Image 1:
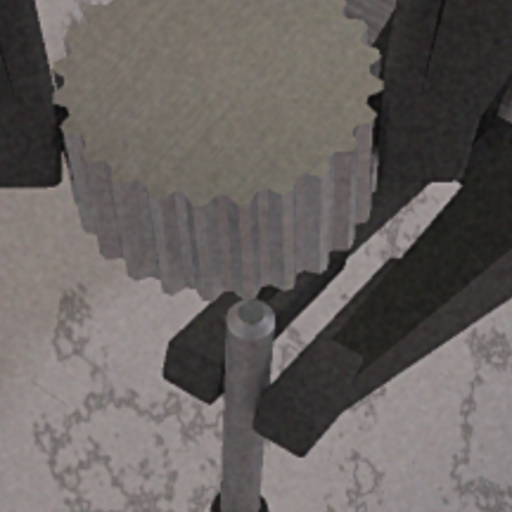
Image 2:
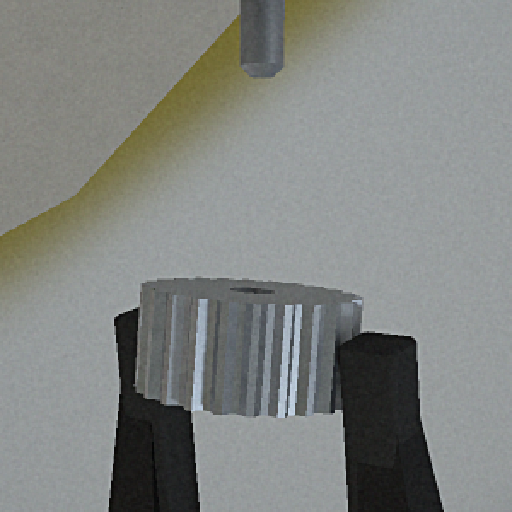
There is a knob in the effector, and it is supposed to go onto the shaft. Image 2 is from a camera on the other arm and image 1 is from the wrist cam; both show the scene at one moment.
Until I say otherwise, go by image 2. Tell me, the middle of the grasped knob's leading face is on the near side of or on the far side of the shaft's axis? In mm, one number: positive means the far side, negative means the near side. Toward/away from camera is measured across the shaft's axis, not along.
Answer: 5
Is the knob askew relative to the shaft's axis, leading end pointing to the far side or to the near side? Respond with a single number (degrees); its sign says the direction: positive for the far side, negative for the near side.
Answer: -1
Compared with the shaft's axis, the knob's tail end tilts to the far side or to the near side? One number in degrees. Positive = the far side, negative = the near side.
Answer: 1
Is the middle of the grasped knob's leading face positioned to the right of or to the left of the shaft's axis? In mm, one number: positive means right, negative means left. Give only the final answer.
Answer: -1
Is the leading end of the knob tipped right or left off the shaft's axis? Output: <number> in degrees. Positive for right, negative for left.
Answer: 4
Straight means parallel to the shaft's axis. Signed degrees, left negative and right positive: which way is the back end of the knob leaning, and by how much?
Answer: -4°
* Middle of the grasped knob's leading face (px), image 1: [224, 177]
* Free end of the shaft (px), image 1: [251, 313]
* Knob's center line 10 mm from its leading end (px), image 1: [219, 109]
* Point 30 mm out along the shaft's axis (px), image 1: [261, 151]
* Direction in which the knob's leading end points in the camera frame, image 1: [0.00, 0.46, 0.89]
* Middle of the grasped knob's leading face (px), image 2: [252, 290]
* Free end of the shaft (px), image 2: [262, 76]
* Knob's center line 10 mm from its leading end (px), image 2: [247, 360]
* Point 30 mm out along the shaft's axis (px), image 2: [261, 294]
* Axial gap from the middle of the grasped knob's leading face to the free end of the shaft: 30 mm
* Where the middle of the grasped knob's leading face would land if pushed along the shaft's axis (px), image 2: [252, 80]
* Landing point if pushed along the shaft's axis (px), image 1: [220, 336]
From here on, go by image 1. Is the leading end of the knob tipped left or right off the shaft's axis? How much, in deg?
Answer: Right, 4°
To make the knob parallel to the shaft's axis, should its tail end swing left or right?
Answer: Right
